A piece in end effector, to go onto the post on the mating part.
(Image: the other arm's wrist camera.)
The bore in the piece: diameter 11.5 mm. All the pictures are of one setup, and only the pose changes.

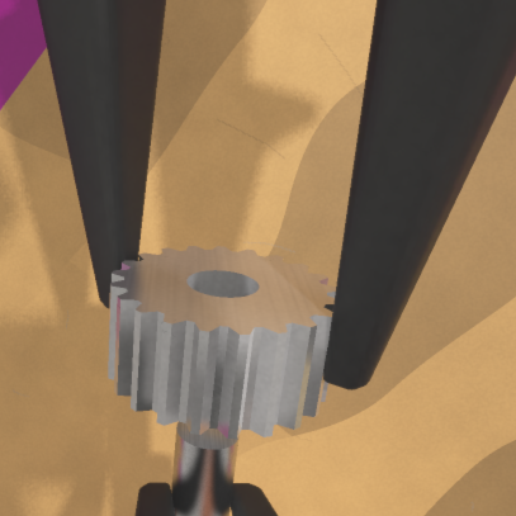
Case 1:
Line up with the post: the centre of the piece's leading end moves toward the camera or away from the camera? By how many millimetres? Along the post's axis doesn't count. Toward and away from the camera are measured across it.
0 mm
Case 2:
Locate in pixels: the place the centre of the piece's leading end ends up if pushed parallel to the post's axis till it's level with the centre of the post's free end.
(207, 430)

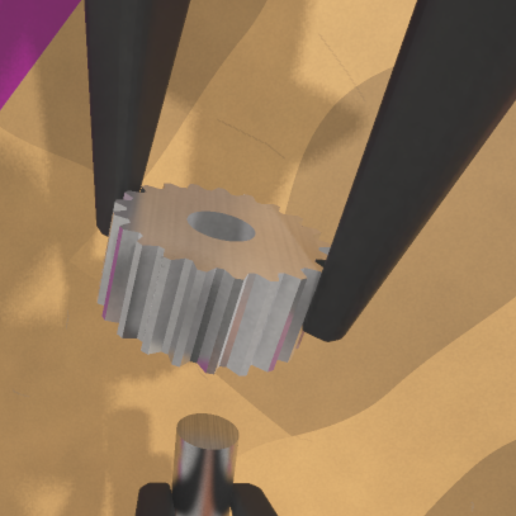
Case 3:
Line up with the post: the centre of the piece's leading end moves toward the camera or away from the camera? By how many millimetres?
toward, 8 mm
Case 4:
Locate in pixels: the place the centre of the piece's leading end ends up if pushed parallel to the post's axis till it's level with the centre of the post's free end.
(188, 403)

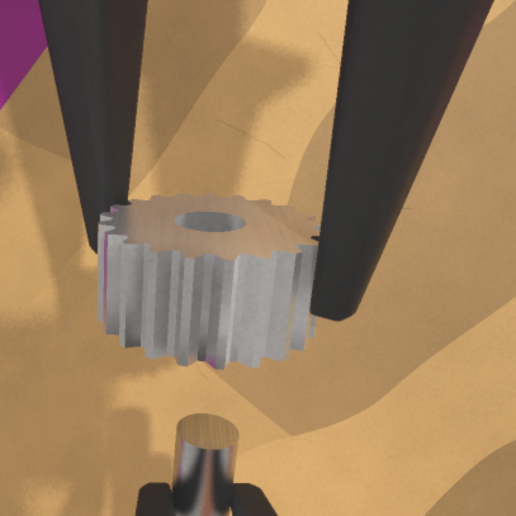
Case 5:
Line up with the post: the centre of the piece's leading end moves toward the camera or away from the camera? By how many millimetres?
toward, 4 mm
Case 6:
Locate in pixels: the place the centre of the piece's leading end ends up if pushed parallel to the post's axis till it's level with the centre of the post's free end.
(193, 417)

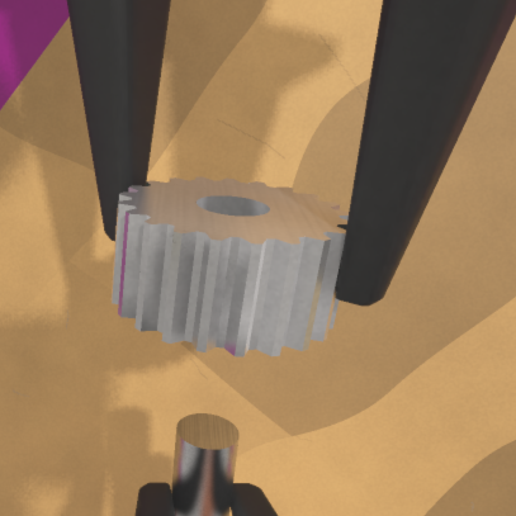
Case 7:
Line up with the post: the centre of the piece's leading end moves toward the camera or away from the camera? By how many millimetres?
toward, 3 mm
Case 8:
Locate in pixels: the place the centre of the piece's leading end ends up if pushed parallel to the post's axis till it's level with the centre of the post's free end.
(206, 421)

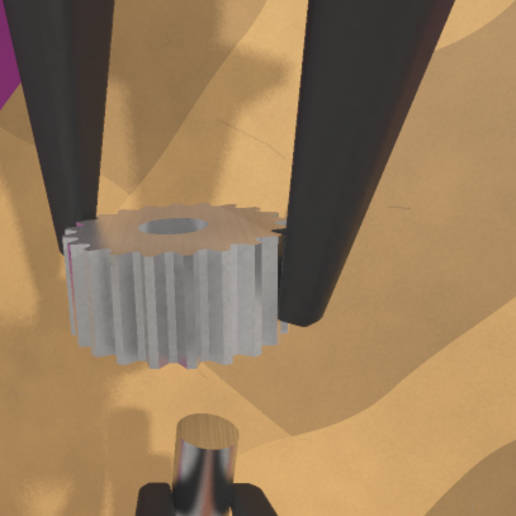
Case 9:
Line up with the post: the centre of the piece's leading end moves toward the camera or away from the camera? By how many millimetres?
toward, 2 mm
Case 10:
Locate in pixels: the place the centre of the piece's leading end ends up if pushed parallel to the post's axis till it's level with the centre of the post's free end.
(169, 421)

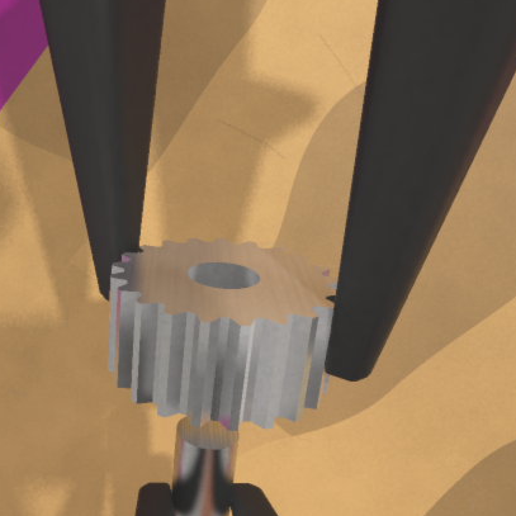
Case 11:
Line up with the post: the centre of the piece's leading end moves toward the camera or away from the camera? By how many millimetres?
0 mm
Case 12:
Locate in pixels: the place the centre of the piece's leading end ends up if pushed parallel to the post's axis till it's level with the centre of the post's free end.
(207, 430)

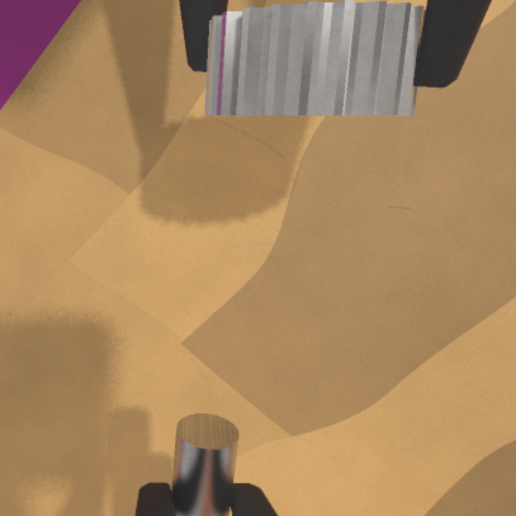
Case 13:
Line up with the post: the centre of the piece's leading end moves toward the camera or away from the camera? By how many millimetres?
toward, 32 mm
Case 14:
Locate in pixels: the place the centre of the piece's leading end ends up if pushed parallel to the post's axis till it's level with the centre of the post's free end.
(270, 356)

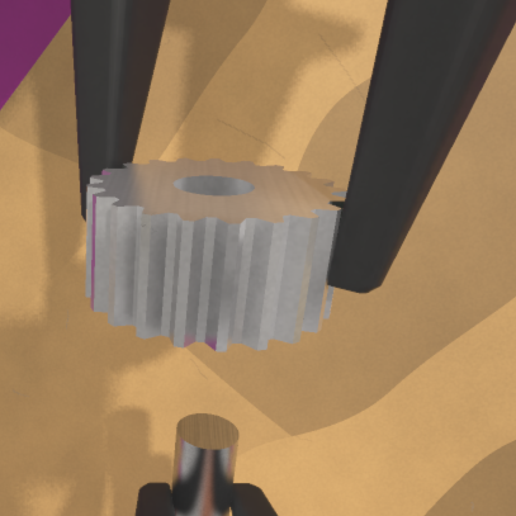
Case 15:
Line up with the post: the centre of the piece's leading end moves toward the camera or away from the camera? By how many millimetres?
away, 7 mm
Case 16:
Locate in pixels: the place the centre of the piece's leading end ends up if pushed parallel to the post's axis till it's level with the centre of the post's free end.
(189, 450)
